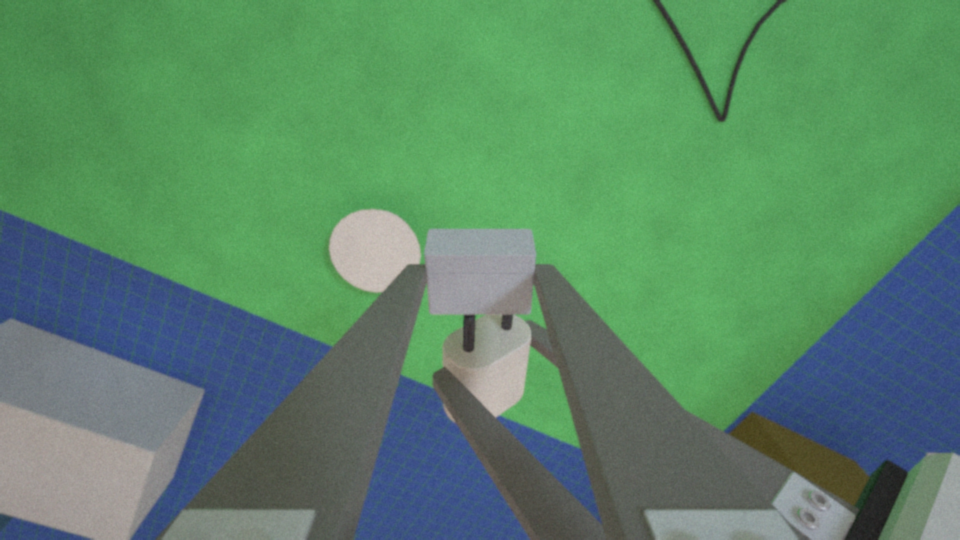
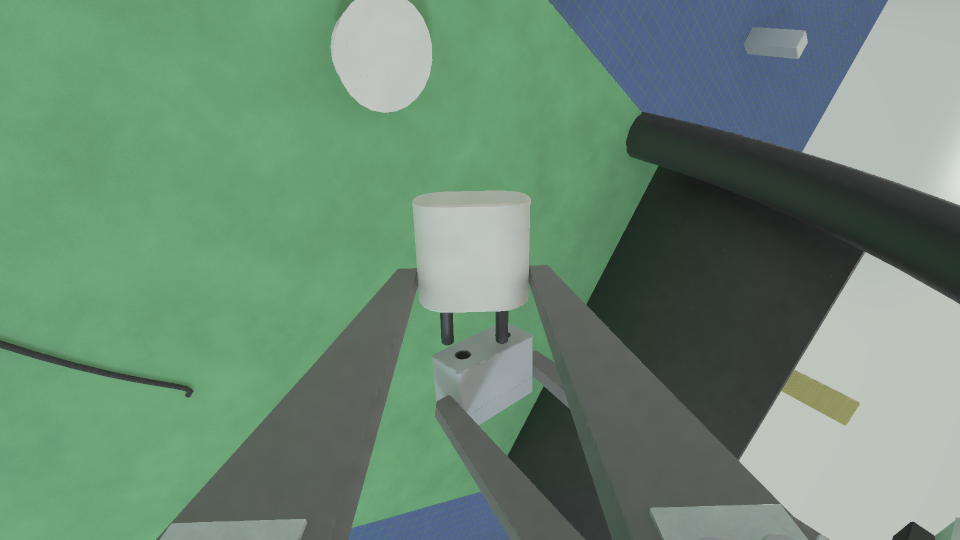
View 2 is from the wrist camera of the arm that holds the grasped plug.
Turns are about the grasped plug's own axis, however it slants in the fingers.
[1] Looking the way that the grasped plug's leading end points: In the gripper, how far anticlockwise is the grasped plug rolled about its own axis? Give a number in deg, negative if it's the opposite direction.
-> 0
